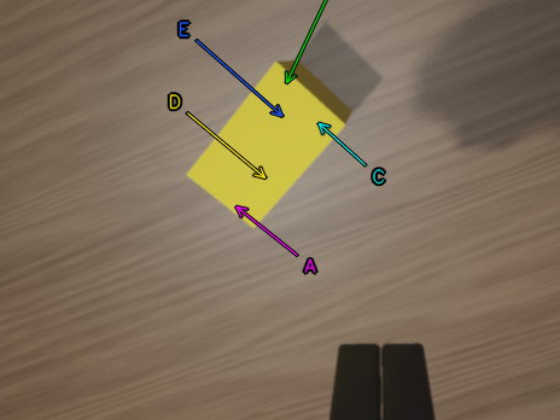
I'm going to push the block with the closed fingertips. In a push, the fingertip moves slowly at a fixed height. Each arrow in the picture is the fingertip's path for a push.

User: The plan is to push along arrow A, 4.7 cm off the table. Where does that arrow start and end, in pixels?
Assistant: From (297, 255) to (236, 207)

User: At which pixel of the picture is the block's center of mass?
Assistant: (277, 139)

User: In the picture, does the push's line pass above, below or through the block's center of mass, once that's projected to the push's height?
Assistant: Below it

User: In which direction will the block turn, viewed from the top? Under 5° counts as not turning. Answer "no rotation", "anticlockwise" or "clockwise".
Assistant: clockwise
